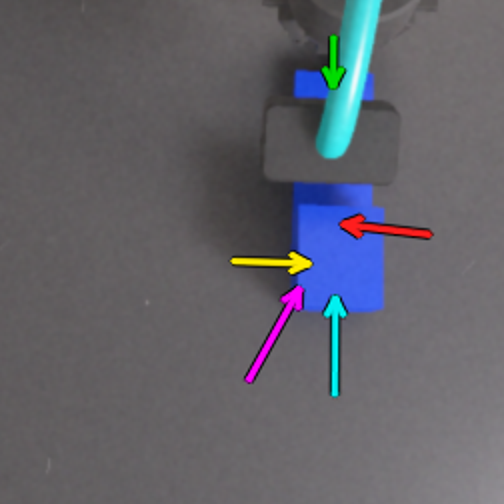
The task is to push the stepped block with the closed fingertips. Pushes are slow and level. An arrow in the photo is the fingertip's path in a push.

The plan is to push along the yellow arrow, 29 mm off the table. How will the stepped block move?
It slides, and turns counterclockwise by about 15° (seen from above).
